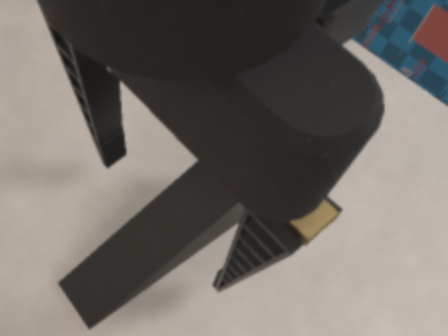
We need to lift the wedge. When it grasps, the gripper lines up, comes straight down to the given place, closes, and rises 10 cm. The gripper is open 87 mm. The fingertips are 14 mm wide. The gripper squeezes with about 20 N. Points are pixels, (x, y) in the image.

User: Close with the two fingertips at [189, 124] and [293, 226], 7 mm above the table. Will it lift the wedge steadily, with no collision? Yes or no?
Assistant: No
